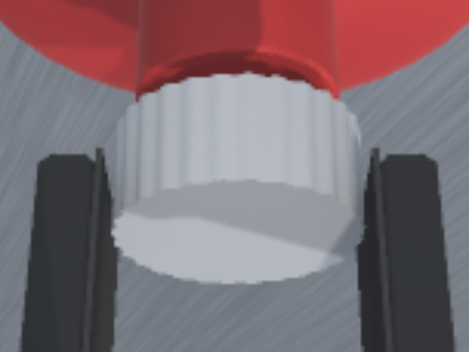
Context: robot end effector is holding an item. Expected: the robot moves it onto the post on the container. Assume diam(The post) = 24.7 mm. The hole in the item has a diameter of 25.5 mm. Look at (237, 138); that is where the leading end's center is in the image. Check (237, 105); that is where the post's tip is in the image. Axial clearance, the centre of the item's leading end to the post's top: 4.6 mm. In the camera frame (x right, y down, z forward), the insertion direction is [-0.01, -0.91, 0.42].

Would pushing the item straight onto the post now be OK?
Yes. It's lined up and straight, so push it straight on.

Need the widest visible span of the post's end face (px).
195

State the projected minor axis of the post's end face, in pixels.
101

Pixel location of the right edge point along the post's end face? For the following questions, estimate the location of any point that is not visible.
(335, 104)

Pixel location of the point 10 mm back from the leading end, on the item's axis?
(238, 214)

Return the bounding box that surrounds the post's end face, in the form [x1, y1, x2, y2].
[139, 50, 334, 151]

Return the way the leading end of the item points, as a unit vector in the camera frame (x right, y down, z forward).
[-0.01, -0.91, 0.41]

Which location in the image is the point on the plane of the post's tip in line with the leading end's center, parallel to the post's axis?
(237, 105)

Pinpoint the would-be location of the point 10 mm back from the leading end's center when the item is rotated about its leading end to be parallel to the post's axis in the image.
(238, 214)

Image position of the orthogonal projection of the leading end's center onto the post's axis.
(237, 138)
